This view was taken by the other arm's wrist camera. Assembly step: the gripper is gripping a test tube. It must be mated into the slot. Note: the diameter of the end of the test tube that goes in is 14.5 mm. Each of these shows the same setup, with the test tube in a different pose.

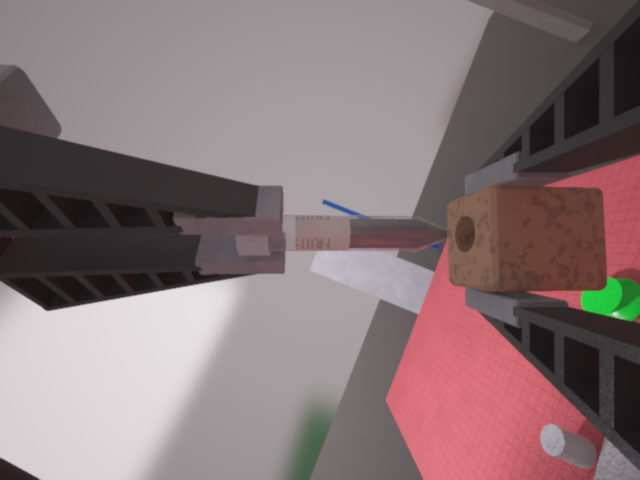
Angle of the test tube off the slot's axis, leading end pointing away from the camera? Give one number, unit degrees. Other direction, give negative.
0
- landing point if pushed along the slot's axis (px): (464, 234)
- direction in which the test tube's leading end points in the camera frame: [1.00, 0.00, 0.07]

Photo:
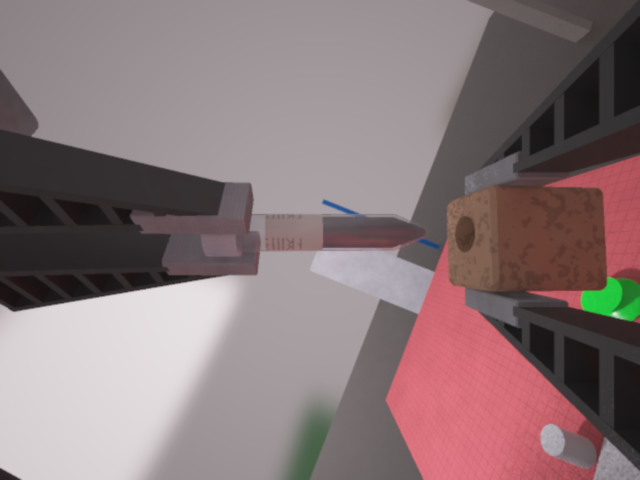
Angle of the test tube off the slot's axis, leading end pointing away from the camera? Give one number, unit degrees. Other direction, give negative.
0
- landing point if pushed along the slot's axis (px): (470, 232)
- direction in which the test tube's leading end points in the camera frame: [1.00, -0.01, 0.08]

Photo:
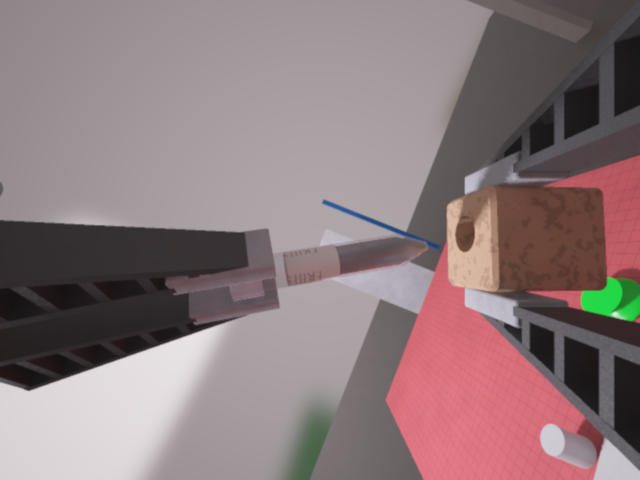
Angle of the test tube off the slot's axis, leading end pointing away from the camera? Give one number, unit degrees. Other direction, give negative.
7
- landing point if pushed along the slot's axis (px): (452, 245)
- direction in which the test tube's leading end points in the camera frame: [0.97, -0.15, 0.18]

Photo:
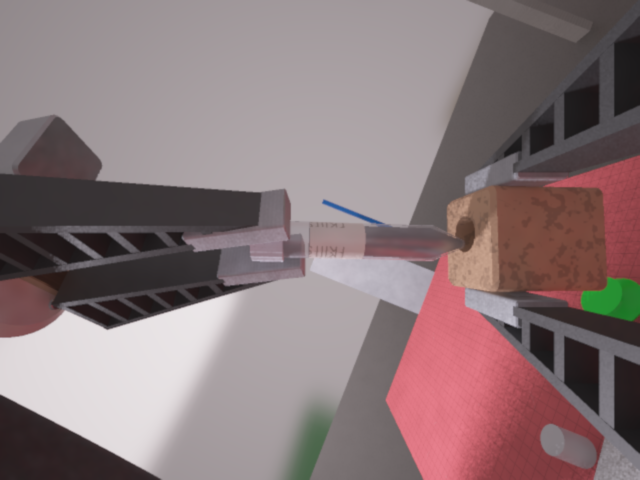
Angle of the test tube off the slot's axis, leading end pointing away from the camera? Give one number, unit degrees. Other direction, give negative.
0
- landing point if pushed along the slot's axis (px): (467, 244)
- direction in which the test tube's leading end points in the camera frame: [1.00, 0.03, 0.07]

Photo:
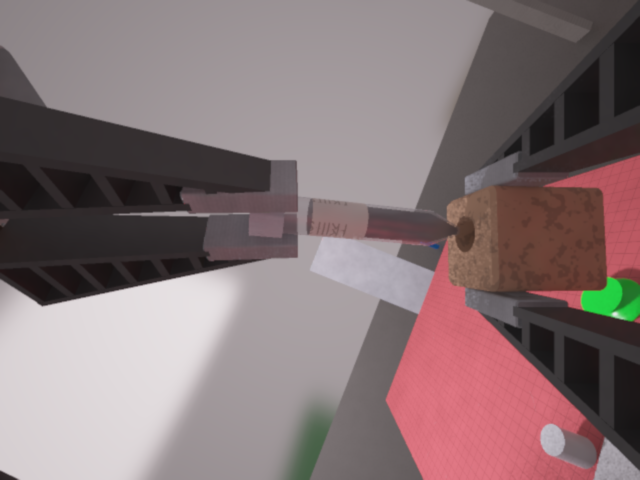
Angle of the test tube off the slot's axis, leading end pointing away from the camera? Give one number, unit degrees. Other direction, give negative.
6
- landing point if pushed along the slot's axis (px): (463, 231)
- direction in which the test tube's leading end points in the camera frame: [0.98, 0.08, 0.18]

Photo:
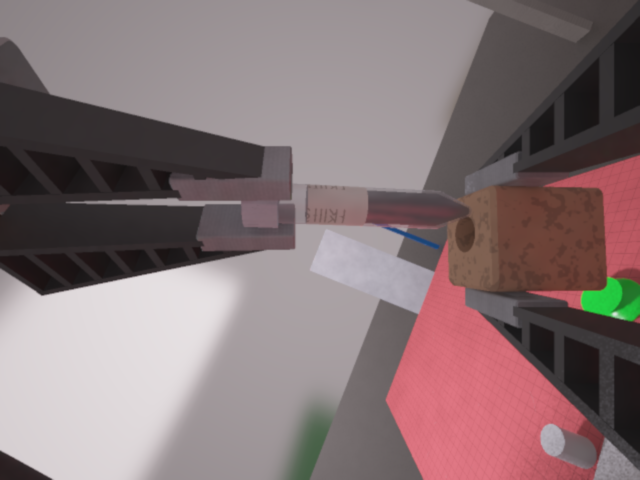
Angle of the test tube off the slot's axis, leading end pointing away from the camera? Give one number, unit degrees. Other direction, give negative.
2
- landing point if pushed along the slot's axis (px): (477, 211)
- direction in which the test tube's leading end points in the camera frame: [0.99, 0.03, 0.11]

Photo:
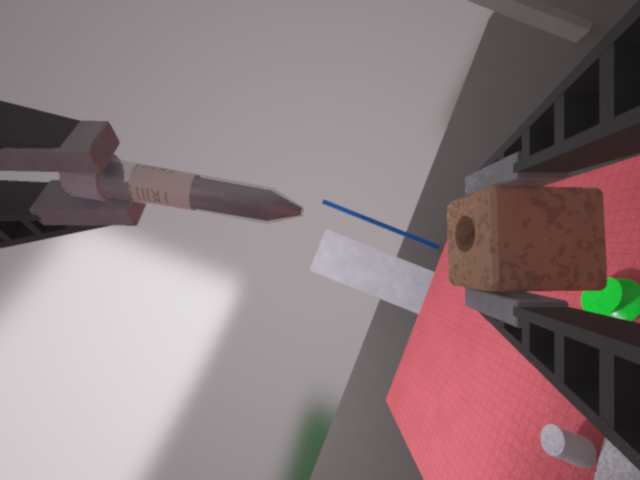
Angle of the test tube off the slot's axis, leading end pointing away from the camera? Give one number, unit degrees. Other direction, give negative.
2
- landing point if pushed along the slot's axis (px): (465, 213)
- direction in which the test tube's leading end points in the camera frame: [0.98, 0.16, 0.11]
